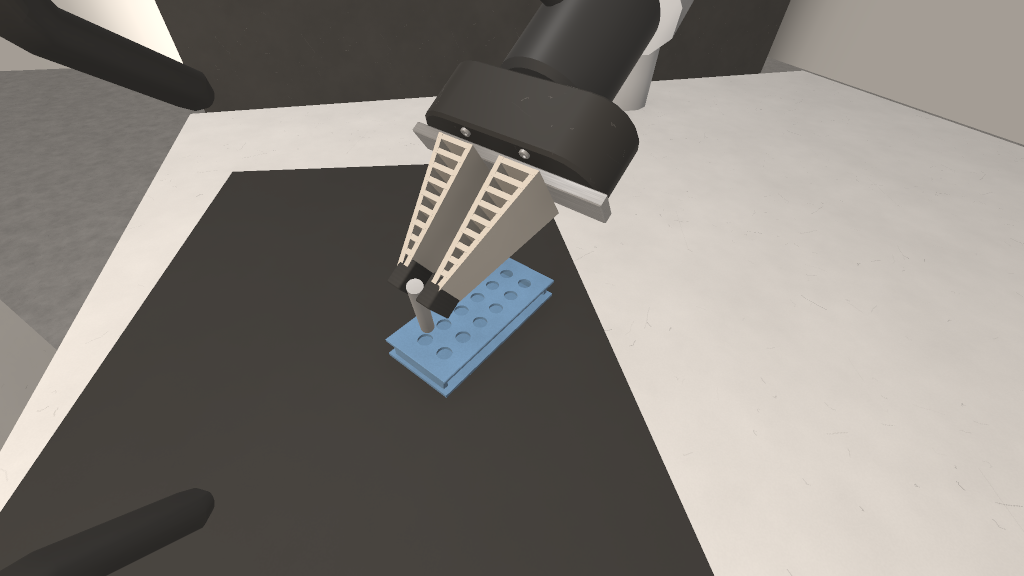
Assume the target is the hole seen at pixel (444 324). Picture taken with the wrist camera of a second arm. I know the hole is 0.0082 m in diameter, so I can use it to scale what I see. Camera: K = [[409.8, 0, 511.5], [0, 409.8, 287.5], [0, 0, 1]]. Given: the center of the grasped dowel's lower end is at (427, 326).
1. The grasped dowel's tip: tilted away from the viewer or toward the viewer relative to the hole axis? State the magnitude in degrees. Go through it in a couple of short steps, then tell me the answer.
Tip at (427, 326)
50 mm back along its center line: (414, 287)
If it were straight, that would be at (417, 254)
The difference has a component of 26.1 px toward the viewer
At about 1.41 px/mm, that's 26.1 / 1.41 = 18.5 mm
Its back end leans asin(18.5 / 50) = 22° that way, so its tip points away from the viewer
=> 22° away
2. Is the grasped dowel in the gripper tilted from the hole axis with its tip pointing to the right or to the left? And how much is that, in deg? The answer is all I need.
3° right
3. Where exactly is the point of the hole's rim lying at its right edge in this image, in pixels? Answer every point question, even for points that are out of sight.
(451, 323)
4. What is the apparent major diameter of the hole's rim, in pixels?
15
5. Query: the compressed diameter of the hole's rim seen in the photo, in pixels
11
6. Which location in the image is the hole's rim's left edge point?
(436, 325)
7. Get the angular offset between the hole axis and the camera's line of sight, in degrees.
43
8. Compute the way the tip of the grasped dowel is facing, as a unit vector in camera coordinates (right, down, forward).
[-0.08, 0.43, 0.90]
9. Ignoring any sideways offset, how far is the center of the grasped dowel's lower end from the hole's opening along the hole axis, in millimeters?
1.8 mm
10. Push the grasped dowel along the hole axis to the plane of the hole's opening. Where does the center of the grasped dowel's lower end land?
(427, 328)
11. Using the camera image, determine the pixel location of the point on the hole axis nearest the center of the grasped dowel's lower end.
(443, 322)
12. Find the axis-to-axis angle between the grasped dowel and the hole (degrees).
22
